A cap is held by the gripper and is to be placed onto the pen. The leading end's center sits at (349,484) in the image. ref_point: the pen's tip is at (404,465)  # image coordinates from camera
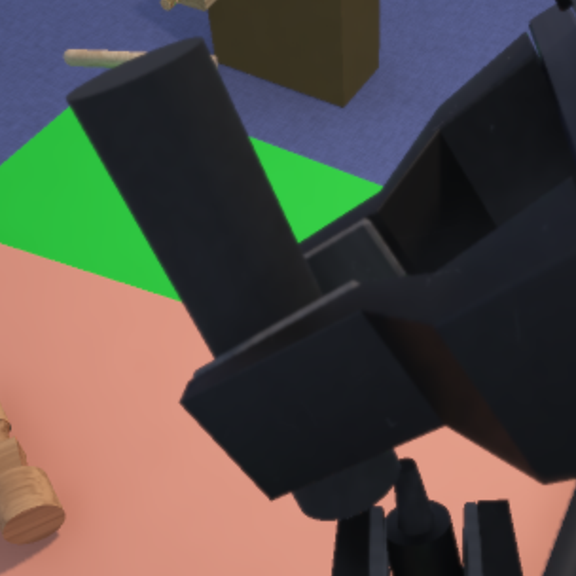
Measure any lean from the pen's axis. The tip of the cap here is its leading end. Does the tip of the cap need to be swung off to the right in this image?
No.
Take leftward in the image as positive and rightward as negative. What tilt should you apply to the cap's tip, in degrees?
10.3°
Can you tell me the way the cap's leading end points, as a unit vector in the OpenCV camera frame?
[0.32, 0.76, 0.57]
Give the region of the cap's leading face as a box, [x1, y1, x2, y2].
[299, 448, 400, 522]
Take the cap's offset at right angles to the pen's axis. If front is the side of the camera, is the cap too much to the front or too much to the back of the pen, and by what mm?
Too much to the front, 3.0 mm.
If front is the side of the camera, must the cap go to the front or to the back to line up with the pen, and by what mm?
To the back, 3.0 mm.
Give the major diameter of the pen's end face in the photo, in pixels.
24 px
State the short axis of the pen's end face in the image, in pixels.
15 px
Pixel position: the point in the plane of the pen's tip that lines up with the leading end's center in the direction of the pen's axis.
(352,492)
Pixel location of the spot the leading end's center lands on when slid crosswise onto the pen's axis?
(402,457)
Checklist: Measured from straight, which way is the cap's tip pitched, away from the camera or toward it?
The tip is pitched 2.1° toward the camera.
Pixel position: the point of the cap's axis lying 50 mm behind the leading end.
(146,90)
